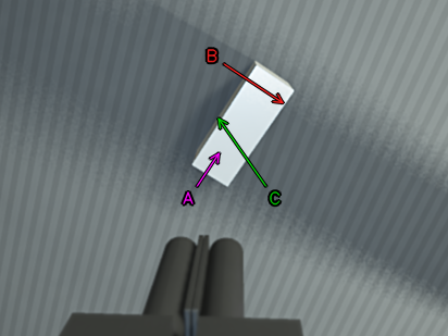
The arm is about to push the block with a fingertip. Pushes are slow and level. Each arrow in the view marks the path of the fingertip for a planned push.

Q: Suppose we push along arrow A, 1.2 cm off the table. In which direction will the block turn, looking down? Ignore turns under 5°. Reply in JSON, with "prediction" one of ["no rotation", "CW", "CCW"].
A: {"prediction": "no rotation"}
